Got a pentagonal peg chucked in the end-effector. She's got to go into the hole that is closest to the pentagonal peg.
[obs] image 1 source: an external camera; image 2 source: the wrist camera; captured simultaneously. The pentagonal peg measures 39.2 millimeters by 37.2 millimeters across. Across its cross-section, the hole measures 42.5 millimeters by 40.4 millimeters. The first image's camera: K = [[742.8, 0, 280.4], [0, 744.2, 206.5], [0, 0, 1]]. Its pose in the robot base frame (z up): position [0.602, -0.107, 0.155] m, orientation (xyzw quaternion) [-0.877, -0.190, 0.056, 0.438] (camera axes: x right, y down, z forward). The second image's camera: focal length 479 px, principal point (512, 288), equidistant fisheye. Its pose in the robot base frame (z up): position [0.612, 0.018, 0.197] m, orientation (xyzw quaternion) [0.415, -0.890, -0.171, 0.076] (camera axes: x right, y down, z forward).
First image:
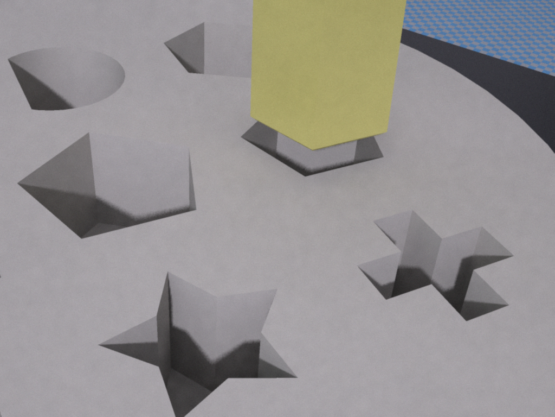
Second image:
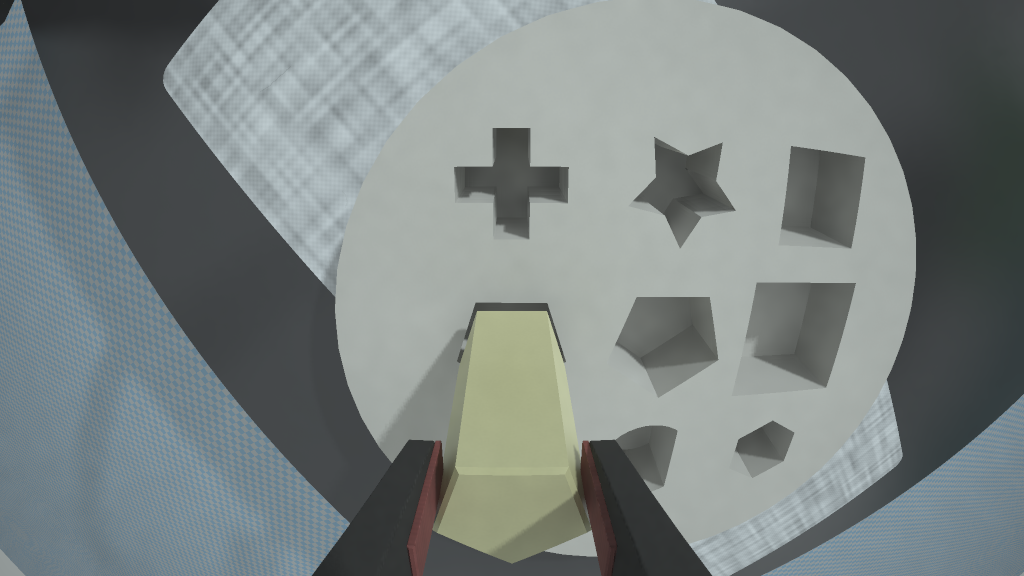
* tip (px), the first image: (320, 116)
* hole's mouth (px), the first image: (314, 134)
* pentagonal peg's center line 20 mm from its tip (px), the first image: (325, 53)
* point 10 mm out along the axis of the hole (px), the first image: (317, 105)
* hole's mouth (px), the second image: (511, 346)
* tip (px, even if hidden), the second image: (511, 350)
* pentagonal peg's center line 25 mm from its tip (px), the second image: (511, 390)
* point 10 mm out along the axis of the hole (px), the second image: (511, 359)
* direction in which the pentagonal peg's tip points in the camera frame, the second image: [0.00, -0.40, 0.92]
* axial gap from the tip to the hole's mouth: 7.6 mm
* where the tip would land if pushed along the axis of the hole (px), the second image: (512, 340)
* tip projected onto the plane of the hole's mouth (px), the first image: (317, 139)

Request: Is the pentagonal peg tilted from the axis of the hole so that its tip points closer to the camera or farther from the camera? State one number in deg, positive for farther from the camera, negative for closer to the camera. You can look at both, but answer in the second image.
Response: -2.0

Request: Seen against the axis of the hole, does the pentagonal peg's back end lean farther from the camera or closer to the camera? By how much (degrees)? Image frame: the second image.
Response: 2.0° farther

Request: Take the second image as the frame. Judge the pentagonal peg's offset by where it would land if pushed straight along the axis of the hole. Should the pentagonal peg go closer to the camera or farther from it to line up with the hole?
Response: Farther

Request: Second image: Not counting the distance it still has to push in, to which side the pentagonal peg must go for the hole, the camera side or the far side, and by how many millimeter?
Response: To the far side, 2.5 mm.

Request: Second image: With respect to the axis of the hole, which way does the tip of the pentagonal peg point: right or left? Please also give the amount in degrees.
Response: 0.5° left

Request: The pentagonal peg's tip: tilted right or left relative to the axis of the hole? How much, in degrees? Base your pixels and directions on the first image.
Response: 1.5° right
